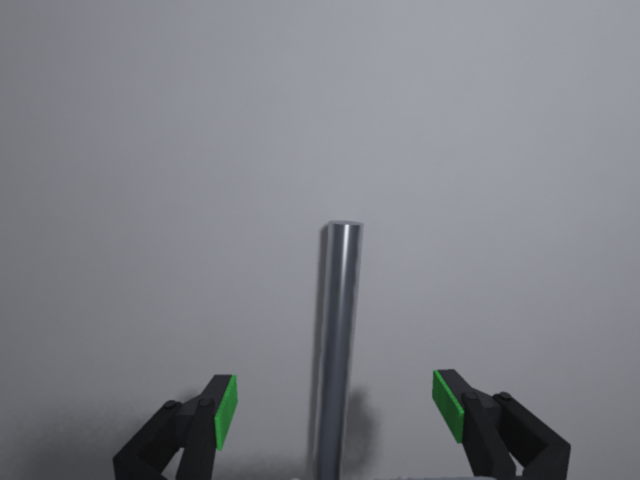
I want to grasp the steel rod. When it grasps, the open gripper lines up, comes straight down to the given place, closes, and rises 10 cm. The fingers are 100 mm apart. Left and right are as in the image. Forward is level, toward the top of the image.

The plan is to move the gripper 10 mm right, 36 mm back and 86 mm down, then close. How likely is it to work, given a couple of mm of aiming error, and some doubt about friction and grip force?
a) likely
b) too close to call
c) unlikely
a

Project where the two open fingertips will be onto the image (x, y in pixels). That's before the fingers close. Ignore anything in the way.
(276, 361) and (403, 358)

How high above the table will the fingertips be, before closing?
9 mm

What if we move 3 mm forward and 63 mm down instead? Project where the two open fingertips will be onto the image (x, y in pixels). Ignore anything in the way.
(257, 327) and (400, 324)

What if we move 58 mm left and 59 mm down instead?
(171, 335) and (317, 332)
